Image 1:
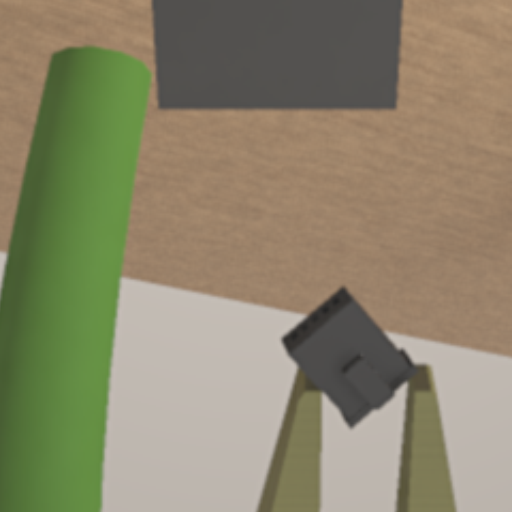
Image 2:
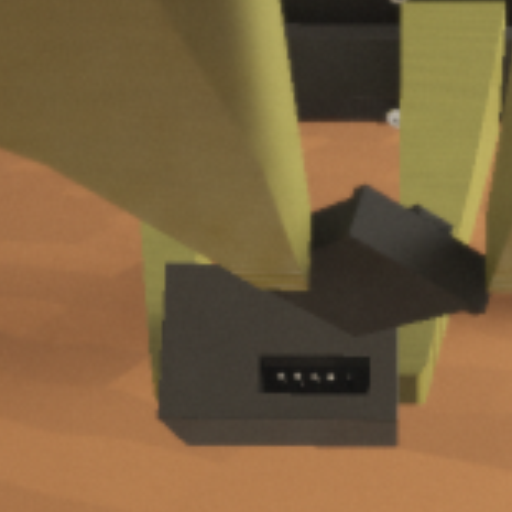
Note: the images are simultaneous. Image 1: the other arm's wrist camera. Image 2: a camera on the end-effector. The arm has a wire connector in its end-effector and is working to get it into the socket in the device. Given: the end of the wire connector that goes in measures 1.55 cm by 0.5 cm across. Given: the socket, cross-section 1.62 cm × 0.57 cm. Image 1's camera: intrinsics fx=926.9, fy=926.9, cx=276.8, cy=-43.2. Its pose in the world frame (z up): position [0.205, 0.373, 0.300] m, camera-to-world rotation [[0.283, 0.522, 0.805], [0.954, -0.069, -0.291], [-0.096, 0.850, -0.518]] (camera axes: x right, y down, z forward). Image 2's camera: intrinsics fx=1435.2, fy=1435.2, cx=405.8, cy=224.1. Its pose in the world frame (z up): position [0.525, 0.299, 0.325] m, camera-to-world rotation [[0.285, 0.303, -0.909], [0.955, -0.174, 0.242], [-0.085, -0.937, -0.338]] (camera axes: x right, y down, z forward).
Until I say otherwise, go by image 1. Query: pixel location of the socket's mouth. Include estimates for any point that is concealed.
(309, 54)
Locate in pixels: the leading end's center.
(315, 318)
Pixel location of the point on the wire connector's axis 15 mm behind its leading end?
(358, 366)
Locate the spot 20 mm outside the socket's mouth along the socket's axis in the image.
(307, 157)
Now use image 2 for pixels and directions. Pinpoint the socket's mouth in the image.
(314, 374)
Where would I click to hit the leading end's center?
(304, 286)
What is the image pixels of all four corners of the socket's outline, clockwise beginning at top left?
(259, 355), (369, 356), (369, 394), (258, 393)
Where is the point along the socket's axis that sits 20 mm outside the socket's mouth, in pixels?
(306, 348)
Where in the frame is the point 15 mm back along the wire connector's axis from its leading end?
(380, 263)
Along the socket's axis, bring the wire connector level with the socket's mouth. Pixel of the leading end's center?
(327, 375)
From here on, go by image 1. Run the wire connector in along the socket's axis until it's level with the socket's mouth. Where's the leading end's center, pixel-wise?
(320, 54)
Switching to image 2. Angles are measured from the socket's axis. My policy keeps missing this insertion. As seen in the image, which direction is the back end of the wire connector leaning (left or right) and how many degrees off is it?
Right, 34 degrees
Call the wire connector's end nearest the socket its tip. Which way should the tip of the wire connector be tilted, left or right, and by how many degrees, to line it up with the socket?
Right, 34 degrees
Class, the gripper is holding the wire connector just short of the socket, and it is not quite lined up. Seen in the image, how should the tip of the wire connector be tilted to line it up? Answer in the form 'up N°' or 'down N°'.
down 2°
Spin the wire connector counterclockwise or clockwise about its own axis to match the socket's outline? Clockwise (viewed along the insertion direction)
Counterclockwise
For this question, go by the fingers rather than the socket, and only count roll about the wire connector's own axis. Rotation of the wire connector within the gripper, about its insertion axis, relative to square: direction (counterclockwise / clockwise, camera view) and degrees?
clockwise, 20°
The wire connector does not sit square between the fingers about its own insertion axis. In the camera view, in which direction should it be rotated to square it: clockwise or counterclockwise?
Counterclockwise
